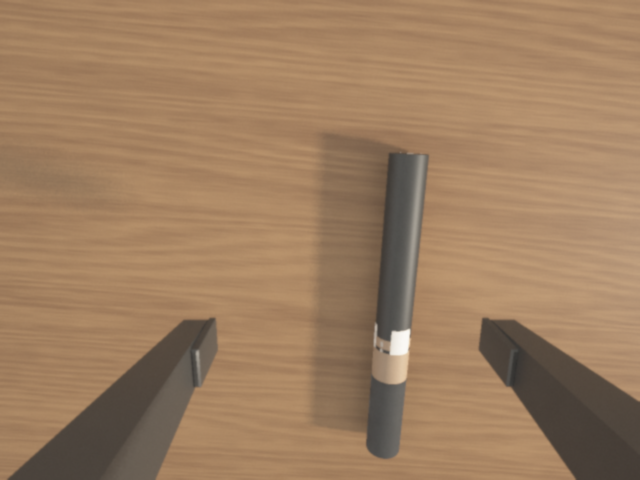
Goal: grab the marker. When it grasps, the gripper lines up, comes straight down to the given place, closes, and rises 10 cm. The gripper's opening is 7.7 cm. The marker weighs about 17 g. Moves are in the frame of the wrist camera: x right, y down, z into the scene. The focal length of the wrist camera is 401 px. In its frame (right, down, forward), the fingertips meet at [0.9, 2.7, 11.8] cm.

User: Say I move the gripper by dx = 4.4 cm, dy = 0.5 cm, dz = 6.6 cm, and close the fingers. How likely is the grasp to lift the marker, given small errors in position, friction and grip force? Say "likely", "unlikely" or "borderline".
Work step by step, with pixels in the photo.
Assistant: Open fingertips: [350, 310] and [517, 310]
Their height above the table: 0.3 cm
Way in: clear.
The fingers overlap it by 1.3 cm from their tips.
Width at the pads: 1.5 cm
Once gripped, the pads press on it head-on.
Weight: about 17 g
Center of mass: [394, 315], 0.0 cm horizontally from the middle of where it's gripped
The pads can hold that.
Answer: likely
